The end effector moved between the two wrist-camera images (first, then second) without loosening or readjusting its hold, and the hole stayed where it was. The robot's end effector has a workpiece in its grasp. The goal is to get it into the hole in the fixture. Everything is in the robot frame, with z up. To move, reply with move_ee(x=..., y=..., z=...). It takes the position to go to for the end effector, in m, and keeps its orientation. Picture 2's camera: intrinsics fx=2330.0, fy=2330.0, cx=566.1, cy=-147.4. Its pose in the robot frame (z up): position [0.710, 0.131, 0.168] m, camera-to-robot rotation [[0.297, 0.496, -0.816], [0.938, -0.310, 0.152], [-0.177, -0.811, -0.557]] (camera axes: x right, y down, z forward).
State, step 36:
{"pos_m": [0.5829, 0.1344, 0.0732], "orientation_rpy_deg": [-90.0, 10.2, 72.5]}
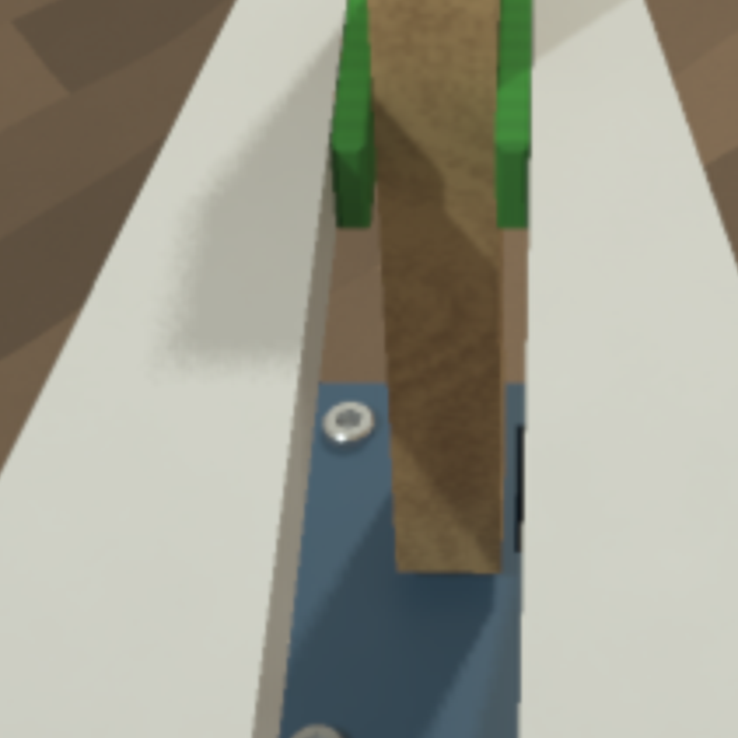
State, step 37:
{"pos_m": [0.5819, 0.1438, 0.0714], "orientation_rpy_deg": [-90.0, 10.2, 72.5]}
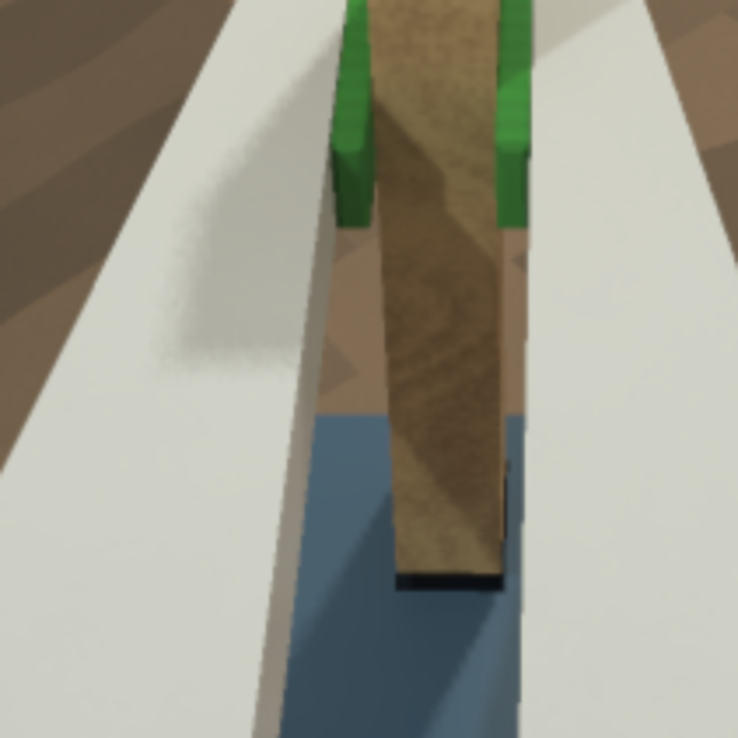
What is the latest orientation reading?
[-90.0, 10.2, 72.5]
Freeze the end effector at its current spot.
move_ee(x=0.5819, y=0.1438, z=0.0714)
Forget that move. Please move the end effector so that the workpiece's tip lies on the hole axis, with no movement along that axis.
move_ee(x=0.5819, y=0.1438, z=0.0714)
